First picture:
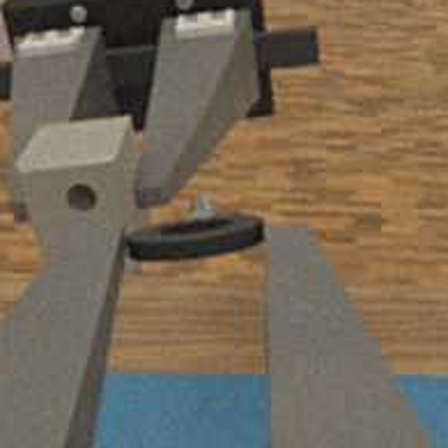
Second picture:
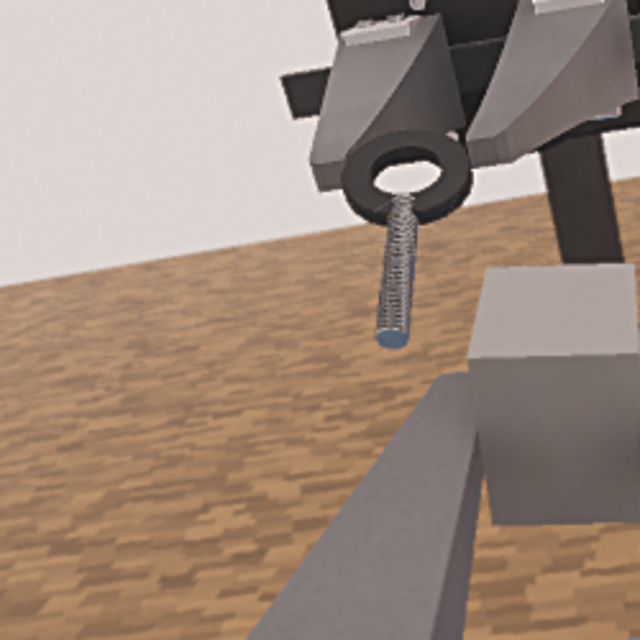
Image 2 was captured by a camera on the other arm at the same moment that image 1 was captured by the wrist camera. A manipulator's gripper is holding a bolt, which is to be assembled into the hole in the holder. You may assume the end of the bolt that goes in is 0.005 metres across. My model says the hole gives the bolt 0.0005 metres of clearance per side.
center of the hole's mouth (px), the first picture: (81, 198)
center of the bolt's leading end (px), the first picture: (204, 205)
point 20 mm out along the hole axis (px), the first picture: (62, 244)
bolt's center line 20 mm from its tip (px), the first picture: (200, 220)
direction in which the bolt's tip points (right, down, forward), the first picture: [-0.05, -0.20, 0.98]
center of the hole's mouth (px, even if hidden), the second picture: (553, 313)
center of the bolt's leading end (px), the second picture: (391, 339)
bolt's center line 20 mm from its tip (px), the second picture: (401, 243)
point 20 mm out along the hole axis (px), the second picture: (559, 248)
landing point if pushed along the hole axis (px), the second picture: (390, 342)
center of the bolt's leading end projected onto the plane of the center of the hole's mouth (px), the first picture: (204, 203)

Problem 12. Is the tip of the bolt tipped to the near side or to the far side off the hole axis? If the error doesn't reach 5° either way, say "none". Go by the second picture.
far side

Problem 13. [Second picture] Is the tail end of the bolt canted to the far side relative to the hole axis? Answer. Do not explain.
no

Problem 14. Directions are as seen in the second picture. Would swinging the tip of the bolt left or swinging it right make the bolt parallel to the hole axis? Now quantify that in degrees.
left, 7.8°

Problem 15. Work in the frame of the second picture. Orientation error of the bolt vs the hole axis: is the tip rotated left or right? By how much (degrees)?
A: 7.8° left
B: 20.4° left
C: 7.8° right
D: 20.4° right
C

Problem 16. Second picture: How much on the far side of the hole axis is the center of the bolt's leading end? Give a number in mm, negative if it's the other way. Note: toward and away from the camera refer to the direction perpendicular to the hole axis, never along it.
11.2

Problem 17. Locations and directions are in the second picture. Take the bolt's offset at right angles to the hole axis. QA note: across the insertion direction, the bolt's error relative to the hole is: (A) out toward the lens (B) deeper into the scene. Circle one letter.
B

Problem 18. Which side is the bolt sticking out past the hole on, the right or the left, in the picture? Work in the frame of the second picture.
left
